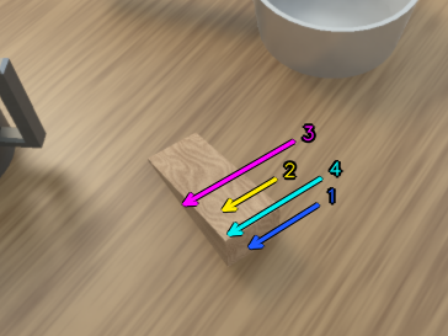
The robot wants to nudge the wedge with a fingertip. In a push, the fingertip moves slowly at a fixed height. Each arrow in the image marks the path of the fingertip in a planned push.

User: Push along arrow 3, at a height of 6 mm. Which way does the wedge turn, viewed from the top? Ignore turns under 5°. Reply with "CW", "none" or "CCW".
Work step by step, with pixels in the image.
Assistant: The push goes from [293, 141] to [185, 203].
In the image, it goes mostly left.
The center of mass is at [221, 201]. Projected to the push's height, it's at [222, 206].
The push's line passes above the center of mass.
Pushing left, above the center of mass, turns it counterclockwise.
Answer: CCW
